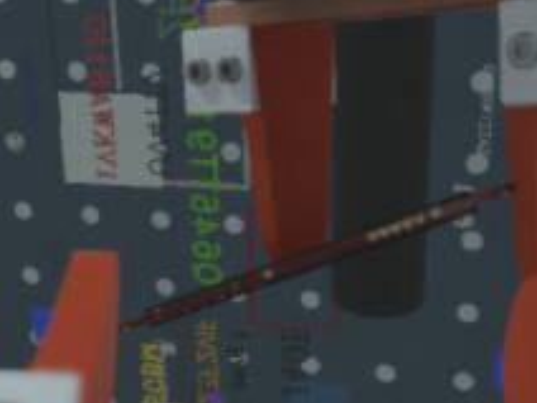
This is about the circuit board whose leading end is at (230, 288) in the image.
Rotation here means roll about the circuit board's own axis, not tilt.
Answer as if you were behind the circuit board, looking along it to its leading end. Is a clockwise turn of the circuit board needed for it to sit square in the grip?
No
